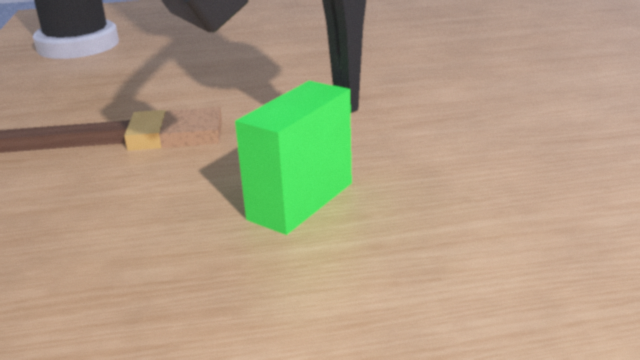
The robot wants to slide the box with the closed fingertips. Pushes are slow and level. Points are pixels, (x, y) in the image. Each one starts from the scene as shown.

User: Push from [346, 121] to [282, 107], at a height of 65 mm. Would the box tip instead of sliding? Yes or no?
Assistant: Yes

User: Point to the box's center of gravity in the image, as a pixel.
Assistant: [298, 154]

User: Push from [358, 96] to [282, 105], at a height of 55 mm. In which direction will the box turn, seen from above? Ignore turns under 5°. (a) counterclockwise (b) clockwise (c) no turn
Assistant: a

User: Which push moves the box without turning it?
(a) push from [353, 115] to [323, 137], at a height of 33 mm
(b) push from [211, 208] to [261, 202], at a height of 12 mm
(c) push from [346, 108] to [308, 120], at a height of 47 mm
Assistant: (a)
